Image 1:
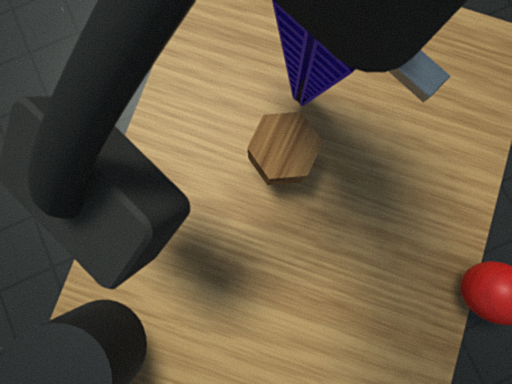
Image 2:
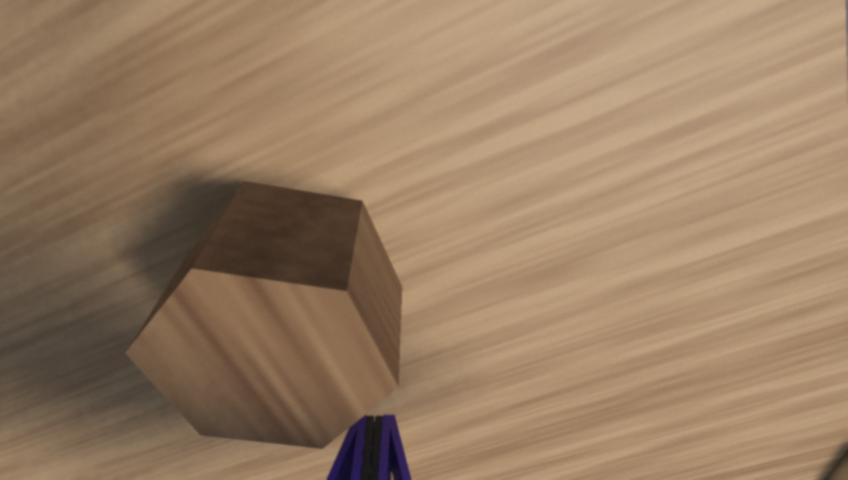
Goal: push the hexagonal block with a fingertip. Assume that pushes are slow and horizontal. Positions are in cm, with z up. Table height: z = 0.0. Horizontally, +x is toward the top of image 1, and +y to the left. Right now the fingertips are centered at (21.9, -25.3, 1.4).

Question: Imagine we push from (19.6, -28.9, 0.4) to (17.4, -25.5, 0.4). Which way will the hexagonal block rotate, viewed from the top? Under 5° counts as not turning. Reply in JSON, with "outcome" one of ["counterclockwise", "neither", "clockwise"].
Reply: {"outcome": "clockwise"}
